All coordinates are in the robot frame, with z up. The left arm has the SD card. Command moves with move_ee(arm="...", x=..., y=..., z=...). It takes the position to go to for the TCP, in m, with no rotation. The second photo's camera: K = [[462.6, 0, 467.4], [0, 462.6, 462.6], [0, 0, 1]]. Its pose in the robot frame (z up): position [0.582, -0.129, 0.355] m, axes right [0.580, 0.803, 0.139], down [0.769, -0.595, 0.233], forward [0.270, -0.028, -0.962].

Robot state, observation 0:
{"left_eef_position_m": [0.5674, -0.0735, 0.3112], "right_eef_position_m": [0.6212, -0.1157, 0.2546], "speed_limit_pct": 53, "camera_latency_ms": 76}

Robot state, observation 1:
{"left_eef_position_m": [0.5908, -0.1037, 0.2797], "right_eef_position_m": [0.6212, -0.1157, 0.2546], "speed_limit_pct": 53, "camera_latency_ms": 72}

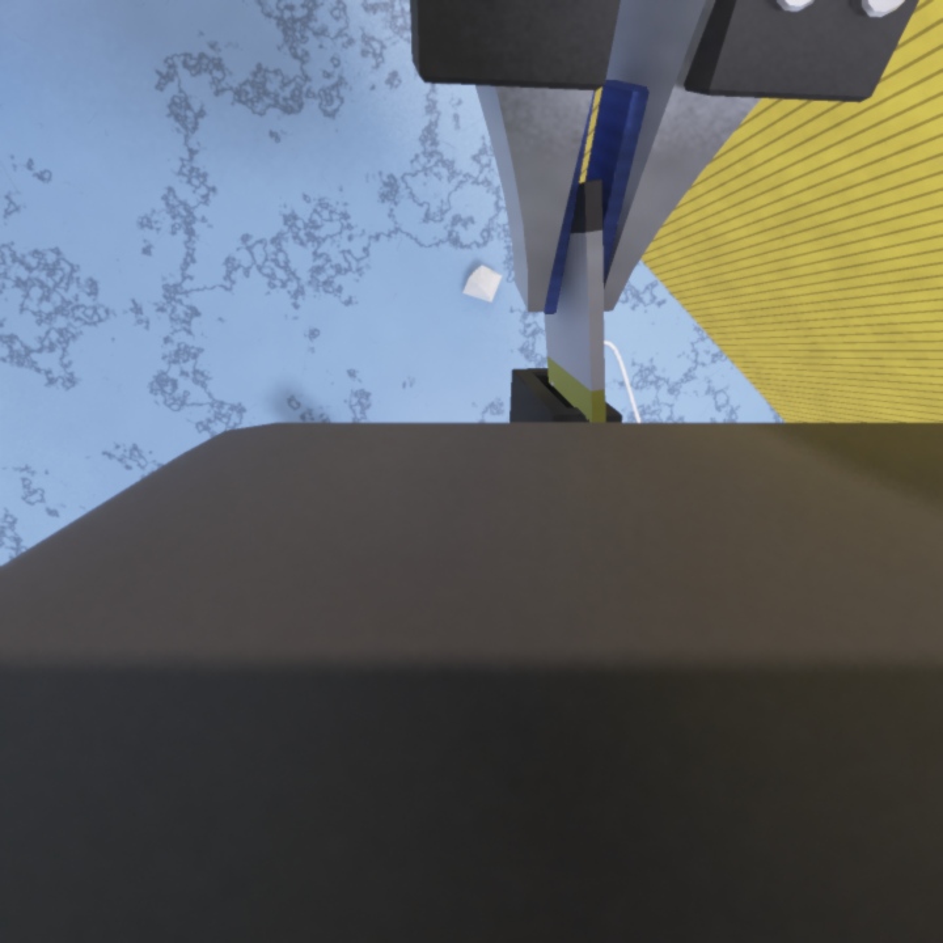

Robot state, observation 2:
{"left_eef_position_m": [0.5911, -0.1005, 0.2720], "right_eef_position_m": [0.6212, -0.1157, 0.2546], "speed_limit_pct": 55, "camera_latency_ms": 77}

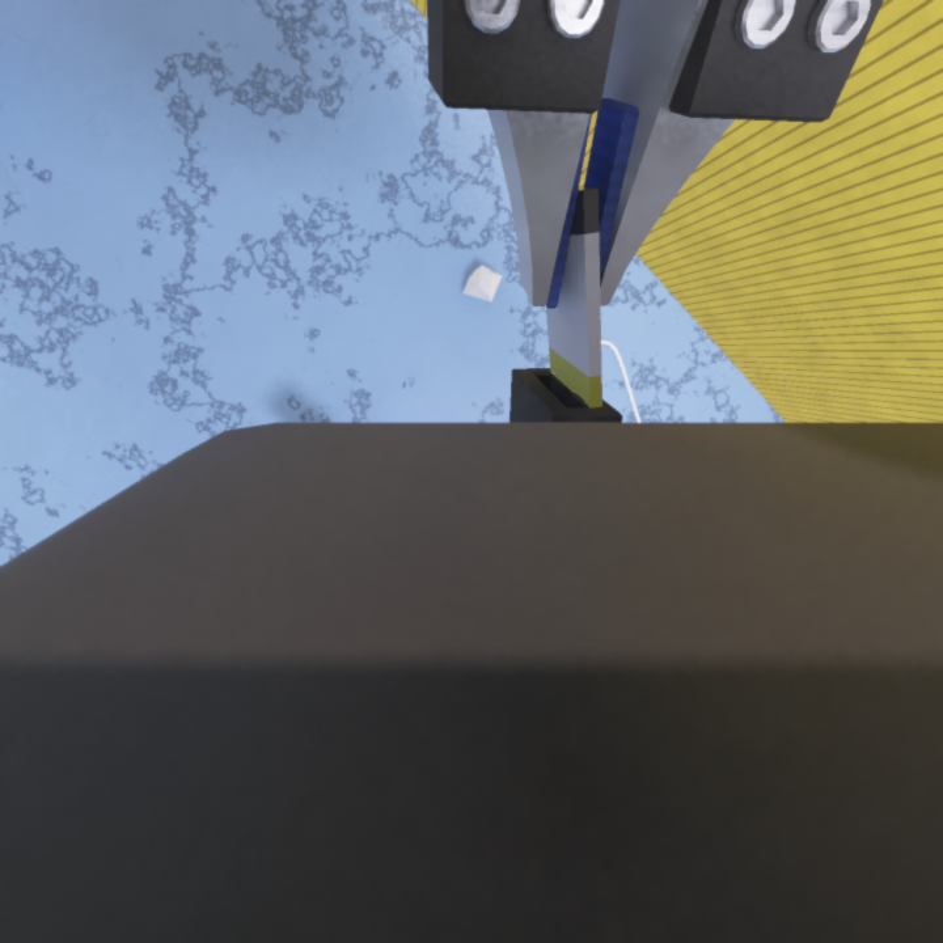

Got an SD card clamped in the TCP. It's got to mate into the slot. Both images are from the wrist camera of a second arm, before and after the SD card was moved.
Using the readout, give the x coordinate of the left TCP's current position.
0.5911
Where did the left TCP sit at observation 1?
[0.5908, -0.1037, 0.2797]
